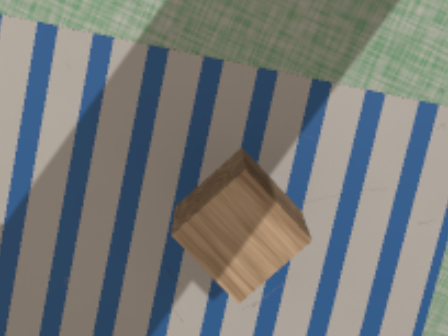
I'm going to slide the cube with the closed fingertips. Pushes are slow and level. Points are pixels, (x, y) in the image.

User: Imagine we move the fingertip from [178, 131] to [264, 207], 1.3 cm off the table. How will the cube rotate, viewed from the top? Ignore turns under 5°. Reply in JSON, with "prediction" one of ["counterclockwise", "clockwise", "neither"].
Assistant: {"prediction": "clockwise"}
